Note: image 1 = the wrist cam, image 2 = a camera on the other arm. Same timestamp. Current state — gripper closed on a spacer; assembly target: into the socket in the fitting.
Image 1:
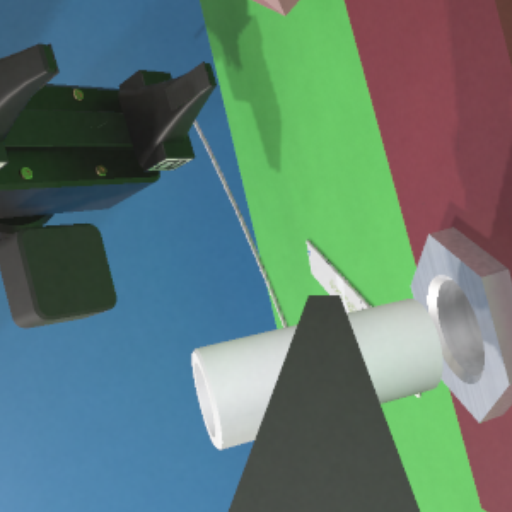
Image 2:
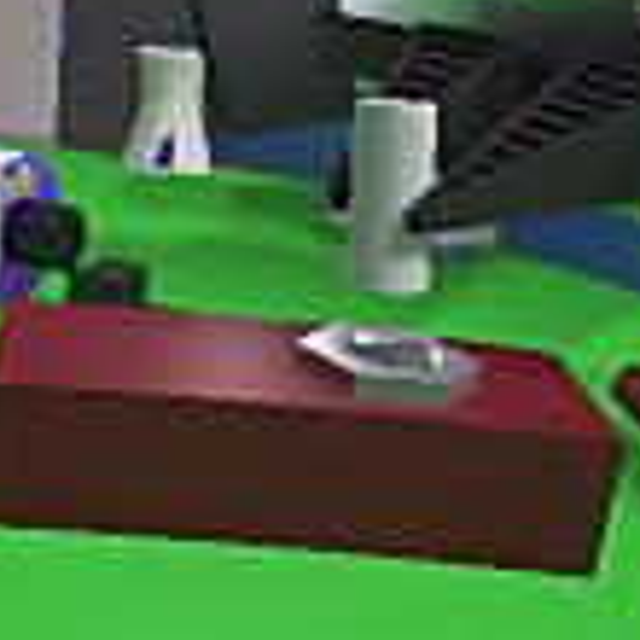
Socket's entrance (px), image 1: [454, 329]
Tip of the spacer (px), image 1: [418, 344]
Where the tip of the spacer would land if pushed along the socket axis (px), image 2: [379, 336]
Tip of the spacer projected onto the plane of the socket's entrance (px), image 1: [475, 326]
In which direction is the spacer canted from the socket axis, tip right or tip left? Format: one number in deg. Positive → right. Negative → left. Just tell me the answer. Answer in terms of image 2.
4
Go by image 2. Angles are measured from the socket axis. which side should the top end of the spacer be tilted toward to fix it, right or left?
right
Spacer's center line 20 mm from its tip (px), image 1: [283, 379]
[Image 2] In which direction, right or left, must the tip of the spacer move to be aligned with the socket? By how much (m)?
0.002 m right
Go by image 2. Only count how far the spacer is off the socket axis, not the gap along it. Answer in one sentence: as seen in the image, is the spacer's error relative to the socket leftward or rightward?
Its error is leftward.
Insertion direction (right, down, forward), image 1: [0.93, -0.28, 0.23]
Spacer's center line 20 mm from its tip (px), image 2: [392, 165]
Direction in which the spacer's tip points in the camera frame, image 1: [0.93, -0.22, 0.31]
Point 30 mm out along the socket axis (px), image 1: [268, 389]
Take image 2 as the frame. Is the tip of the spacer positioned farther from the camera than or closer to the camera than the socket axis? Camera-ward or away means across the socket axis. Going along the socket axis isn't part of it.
Farther
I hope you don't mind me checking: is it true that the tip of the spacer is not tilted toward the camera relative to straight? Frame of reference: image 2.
No
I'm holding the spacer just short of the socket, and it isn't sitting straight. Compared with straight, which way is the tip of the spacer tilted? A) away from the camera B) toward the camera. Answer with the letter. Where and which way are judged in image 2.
B
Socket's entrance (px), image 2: [390, 351]
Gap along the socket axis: 0.009 m
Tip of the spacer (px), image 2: [386, 285]
